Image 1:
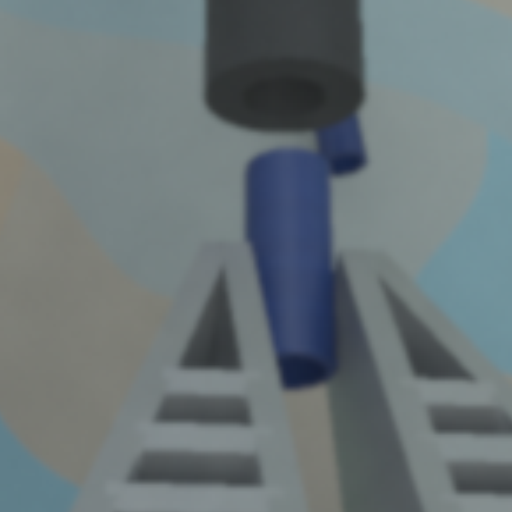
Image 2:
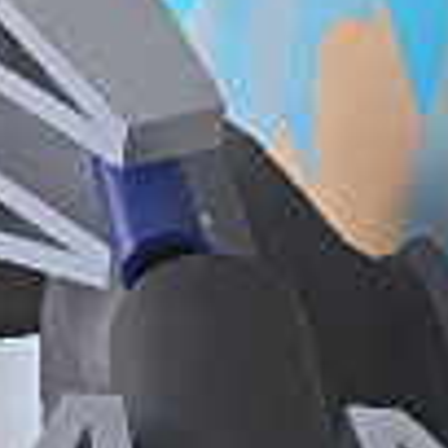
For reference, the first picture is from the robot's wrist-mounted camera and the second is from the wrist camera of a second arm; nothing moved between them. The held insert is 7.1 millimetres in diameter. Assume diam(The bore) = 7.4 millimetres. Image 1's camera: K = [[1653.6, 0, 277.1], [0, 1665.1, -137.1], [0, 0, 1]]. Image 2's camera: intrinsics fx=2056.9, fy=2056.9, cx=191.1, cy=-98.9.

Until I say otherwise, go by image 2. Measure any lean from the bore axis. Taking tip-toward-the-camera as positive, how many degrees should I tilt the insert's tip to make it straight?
2.5 degrees

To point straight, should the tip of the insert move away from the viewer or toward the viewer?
toward

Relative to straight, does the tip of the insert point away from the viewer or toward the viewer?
away

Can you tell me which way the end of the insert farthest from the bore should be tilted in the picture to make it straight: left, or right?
Right

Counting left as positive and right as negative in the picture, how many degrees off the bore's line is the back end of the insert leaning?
5.8°

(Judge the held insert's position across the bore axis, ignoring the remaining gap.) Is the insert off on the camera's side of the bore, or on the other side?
the camera's side

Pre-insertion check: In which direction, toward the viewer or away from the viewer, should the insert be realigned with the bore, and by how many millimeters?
Away from the viewer, 0.8 mm

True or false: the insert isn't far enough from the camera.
True

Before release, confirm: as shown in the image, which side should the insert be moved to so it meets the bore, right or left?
Right

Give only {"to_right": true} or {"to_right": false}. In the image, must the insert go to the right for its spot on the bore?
{"to_right": true}
